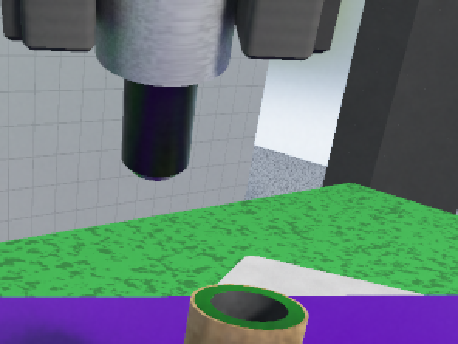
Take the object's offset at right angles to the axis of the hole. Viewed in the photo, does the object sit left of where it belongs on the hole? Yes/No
Yes
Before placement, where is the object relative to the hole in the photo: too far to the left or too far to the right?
It's too far to the left.
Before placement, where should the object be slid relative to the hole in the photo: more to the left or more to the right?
It should be slid more to the right.
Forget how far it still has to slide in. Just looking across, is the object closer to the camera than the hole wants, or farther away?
farther away
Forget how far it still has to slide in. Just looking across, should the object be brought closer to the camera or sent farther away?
closer
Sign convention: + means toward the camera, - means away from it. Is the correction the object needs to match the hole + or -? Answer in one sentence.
The correction is +.
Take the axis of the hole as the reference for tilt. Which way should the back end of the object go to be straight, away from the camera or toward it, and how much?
Away from the camera, 18 degrees.
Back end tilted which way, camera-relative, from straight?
Toward the camera.
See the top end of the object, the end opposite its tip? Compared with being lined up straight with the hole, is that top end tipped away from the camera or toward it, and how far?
Toward the camera, 18 degrees.
